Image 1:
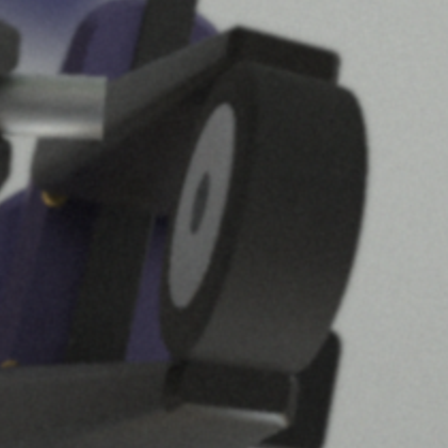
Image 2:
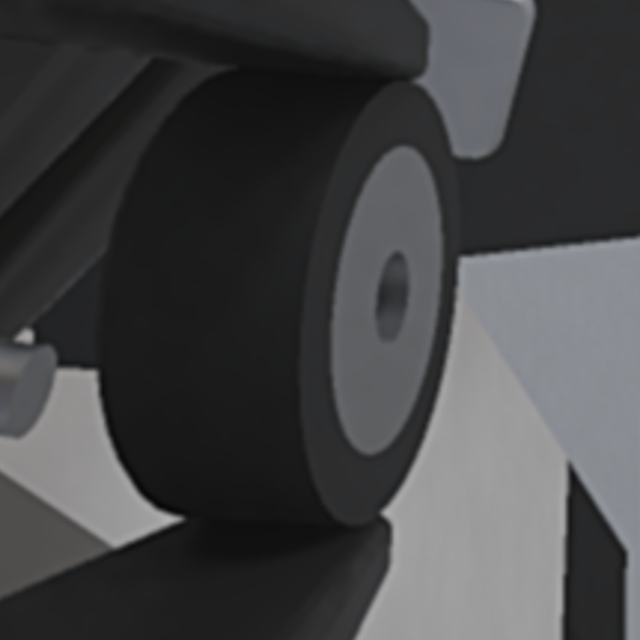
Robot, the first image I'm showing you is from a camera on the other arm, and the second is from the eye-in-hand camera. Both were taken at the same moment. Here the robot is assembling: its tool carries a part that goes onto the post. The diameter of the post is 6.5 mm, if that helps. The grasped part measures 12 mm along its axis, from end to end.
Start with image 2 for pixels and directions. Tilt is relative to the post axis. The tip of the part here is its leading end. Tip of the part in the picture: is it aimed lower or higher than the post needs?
lower

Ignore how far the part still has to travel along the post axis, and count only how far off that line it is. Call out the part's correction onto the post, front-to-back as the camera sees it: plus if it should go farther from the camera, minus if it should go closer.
+3 mm

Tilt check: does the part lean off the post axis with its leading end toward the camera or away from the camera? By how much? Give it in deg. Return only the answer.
Away, 10.3°

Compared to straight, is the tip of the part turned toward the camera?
No
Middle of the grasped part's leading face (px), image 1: [199, 202]
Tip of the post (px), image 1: [104, 108]
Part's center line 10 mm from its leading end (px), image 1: [288, 220]
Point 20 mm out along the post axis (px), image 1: [291, 116]
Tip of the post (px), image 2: [33, 392]
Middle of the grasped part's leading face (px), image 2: [216, 287]
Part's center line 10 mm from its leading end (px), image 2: [359, 295]
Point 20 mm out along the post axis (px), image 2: [329, 440]
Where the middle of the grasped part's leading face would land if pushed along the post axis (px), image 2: [59, 258]
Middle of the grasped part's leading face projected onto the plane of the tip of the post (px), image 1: [97, 201]

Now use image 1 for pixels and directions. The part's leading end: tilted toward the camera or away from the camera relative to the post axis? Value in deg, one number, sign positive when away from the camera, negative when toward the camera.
-6.5

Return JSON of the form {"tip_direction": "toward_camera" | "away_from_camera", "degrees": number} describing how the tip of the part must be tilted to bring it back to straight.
{"tip_direction": "away_from_camera", "degrees": 6.5}

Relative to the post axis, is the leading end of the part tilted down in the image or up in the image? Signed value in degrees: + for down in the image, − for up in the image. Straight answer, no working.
-10.2

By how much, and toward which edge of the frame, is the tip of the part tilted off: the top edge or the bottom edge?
10.2° toward the top edge
